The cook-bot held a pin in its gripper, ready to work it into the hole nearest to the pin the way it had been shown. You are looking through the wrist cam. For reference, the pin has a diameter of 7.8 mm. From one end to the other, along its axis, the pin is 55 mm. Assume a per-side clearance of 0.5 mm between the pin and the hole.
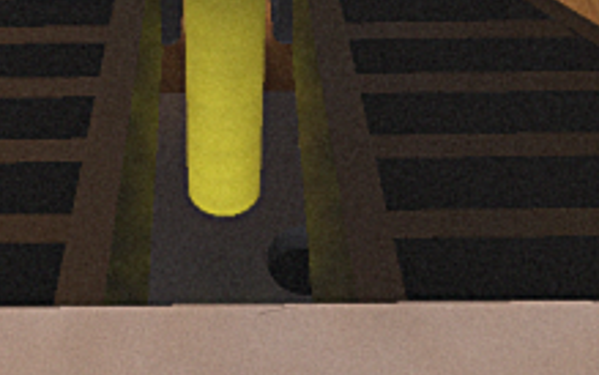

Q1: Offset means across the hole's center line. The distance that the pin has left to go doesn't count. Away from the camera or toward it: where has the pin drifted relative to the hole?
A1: Away from it

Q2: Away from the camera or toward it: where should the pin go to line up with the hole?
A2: Toward it

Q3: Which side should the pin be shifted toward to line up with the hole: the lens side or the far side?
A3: the lens side

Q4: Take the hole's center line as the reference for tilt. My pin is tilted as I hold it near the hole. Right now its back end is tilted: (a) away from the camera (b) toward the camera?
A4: a

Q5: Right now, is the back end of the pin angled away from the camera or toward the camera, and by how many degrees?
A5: Away from the camera, 7 degrees

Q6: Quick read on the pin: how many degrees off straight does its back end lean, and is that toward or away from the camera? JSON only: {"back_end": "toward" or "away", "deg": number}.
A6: {"back_end": "away", "deg": 7}

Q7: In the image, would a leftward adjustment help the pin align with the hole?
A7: No

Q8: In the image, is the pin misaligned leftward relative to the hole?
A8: Yes

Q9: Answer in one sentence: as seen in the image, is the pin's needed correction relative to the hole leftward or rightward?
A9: Its needed correction is rightward.
